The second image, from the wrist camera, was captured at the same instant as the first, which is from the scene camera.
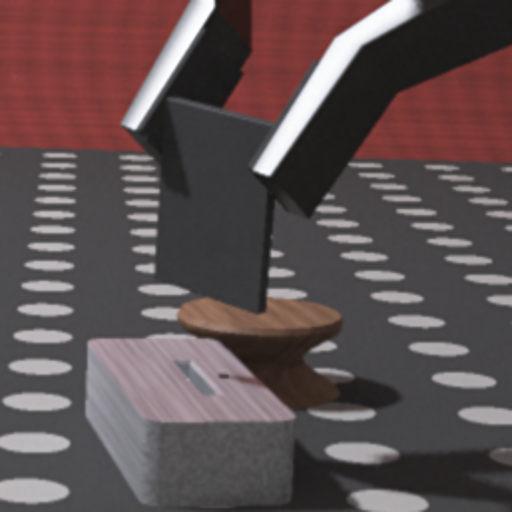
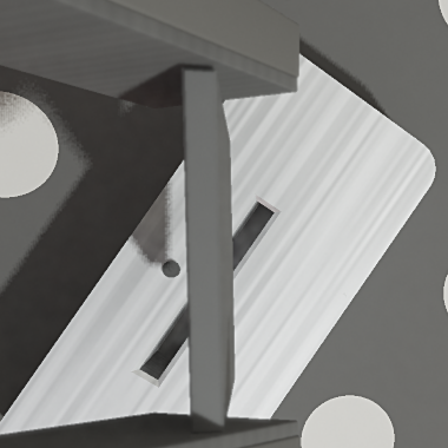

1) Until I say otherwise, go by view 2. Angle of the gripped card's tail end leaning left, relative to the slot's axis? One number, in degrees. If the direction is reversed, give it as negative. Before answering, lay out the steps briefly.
Leading end at (222, 260)
30 mm back along its center line: (204, 253)
If it were straight, that would be at (175, 294)
The difference has a component of 30.7 px right
At about 15.72 px/mm, that's 30.7 / 15.72 = 2.0 mm
Its tail end leans asin(2.0 / 30) = 4° that way, so its leading end points left
Final answer: -4
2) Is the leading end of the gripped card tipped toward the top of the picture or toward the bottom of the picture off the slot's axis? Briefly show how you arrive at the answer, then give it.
Leading end at (222, 260)
30 mm back along its center line: (204, 253)
If it were straight, that would be at (175, 294)
The difference has a component of 40.3 px toward the top of the picture
At about 14.72 px/mm, that's 40.3 / 14.72 = 2.7 mm
Its tail end leans asin(2.7 / 30) = 5° that way, so its leading end points toward the bottom of the picture
Final answer: Down
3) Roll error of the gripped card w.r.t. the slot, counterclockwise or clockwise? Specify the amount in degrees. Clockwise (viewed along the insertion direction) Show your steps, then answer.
Across its leading end, its midline runs from (219, 141) to (224, 378)
Matched to the slot, that would run from (289, 164) to (152, 360)
So it's rolled about 34° counterclockwise
Final answer: 34° counterclockwise
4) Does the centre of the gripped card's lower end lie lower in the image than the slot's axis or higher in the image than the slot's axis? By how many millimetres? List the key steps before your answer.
Leading end at (222, 260), slot at (206, 290)
Gap along the axis ≈ 15.6 mm
Pushed straight in, it lands at (235, 250)
Its miss has a component of 39.9 px toward the top of the picture
Scale that way ≈ 8.38 px/mm
Offset = 39.9 / 8.38 = 4.8 mm
Final answer: 4.8 mm higher
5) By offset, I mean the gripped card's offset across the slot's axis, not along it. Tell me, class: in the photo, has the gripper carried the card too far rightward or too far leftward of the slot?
It has carried it too far rightward.
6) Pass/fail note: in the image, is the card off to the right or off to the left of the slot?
Off to the right
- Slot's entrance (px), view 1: (197, 377)
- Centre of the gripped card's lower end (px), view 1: (208, 295)
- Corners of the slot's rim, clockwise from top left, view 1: (175, 361), (189, 361), (220, 394), (206, 394)
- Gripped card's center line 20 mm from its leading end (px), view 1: (216, 181)
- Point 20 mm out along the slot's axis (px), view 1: (202, 263)
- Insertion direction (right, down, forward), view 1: [-0.03, 0.98, 0.18]
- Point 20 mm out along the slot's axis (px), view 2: (181, 314)
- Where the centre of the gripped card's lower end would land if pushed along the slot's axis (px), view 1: (204, 385)
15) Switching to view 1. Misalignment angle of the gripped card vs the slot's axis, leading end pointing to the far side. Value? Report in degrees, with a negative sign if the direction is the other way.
6
